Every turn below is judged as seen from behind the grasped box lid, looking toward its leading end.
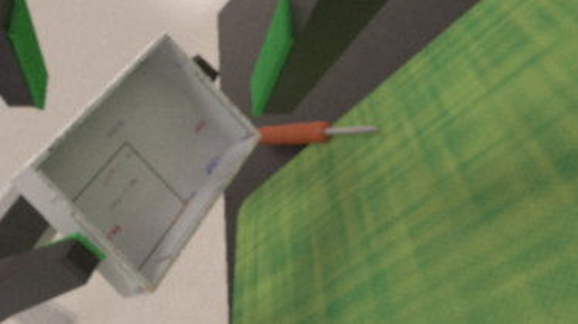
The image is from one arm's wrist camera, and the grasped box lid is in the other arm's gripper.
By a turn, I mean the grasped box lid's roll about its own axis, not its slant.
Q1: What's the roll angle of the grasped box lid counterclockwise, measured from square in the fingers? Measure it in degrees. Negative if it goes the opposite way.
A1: 6
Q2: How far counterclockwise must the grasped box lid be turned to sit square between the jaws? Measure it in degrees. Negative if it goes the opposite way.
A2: -6
